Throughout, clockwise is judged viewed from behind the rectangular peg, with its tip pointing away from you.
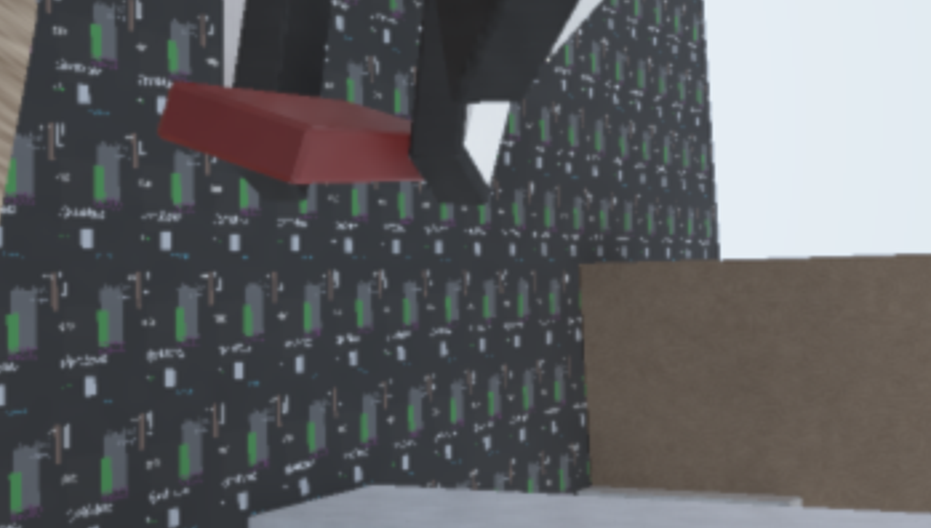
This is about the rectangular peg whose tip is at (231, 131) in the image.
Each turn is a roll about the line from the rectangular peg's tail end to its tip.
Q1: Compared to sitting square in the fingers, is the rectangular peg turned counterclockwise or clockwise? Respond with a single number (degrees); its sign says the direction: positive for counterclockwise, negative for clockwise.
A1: +18
